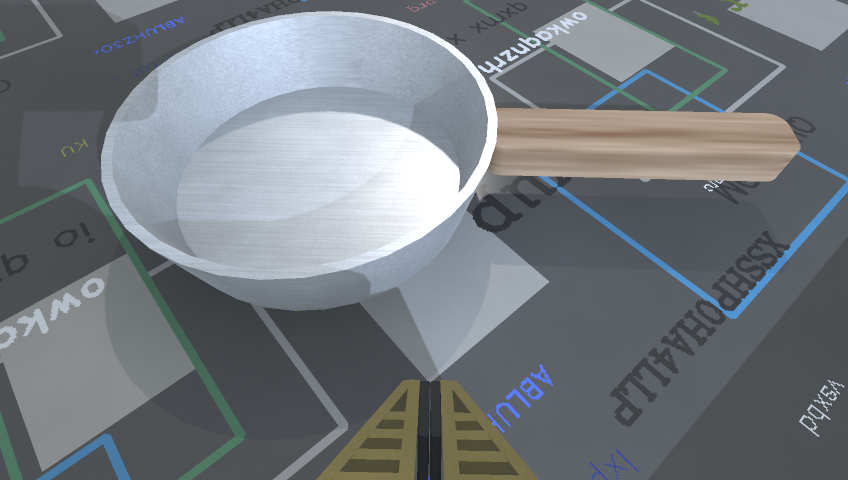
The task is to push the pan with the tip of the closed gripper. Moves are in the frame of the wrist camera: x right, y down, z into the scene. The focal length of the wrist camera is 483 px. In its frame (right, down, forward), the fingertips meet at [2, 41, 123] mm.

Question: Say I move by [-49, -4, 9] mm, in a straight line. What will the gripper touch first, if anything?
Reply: Nothing

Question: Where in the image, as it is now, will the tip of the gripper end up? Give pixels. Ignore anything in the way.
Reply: [251, 377]

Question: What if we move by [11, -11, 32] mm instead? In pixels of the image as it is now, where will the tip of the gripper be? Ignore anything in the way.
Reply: [461, 334]

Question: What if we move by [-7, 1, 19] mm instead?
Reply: [407, 385]

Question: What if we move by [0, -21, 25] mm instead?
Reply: [428, 305]

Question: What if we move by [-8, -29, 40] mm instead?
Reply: [405, 275]

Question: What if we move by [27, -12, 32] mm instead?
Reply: [513, 331]
